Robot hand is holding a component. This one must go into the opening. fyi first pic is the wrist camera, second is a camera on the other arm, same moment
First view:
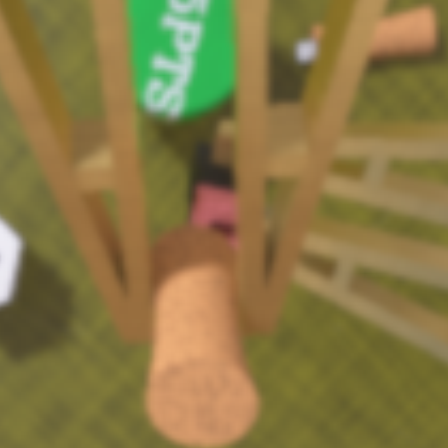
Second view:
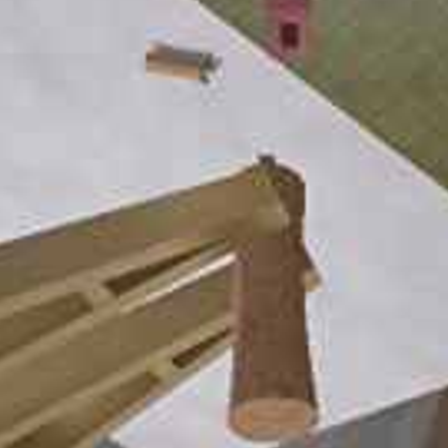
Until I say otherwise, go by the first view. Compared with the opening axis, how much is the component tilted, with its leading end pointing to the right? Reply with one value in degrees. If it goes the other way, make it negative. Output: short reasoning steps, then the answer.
Leading end at (192, 249)
30 mm back along its center line: (200, 372)
If it were straight, that would be at (199, 369)
The difference has a component of 0.5 px to the right
At about 9.66 px/mm, that's 0.5 / 9.66 = 0.1 mm
Its tail end leans asin(0.1 / 30) = 0° that way
Final answer: 0
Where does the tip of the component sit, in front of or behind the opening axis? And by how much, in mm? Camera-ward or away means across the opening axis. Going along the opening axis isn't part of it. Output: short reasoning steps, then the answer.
The first view: leading end at (192, 249), opening at (224, 230)
The second view: leading end at (265, 164), opening at (289, 35)
Let g be the gap along the axis, d the offset away from the first view's camera, and s the offset to the right in the first view
s ≈ -4.3 mm
In the first view it looks 1.7 mm out along the axis: 0.38 g + 0.92 d + 0.03 s = 1.7
In the second view it looks 16.2 mm out along the axis: 0.66 g - 0.23 d - 0.71 s = 16.2
Solving: g = 18.0 mm, d = -5.5 mm
Final answer: in front, 5.5 mm
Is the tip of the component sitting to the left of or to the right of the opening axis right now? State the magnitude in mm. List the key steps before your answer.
Leading end at (192, 249), opening at (224, 230)
Gap along the axis ≈ 18.0 mm
Pushed straight in, it lands at (189, 194)
Its miss has a component of 31.9 px to the left
Scale that way ≈ 7.42 px/mm
Offset = 31.9 / 7.42 = 4.3 mm
Final answer: left, 4.3 mm
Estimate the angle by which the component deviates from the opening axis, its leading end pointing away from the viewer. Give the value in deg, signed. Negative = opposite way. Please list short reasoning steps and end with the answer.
Leading end at (192, 249)
30 mm back along its center line: (200, 372)
If it were straight, that would be at (199, 369)
The difference has a component of 2.7 px away from the viewer
At about 8.78 px/mm, that's 2.7 / 8.78 = 0.3 mm
Its tail end leans asin(0.3 / 30) = 1° that way, so its leading end points toward the viewer
Final answer: -1
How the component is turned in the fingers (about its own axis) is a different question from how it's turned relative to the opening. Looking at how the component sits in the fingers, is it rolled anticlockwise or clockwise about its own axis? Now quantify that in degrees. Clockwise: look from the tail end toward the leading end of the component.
Unclear from this view: probably between 32° clockwise and 1° anticlockwise. A closer look or another angle would help.
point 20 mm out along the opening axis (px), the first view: (231, 294)
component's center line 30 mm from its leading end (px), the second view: (271, 369)
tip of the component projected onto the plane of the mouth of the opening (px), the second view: (263, 68)
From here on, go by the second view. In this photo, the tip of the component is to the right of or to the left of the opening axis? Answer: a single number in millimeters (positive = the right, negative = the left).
-3.7
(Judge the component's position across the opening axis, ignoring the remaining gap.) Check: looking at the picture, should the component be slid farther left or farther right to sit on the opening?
Farther right
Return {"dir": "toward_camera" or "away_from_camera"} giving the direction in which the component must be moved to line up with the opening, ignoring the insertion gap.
{"dir": "toward_camera"}
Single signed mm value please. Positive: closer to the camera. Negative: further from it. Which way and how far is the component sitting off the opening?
-5.8
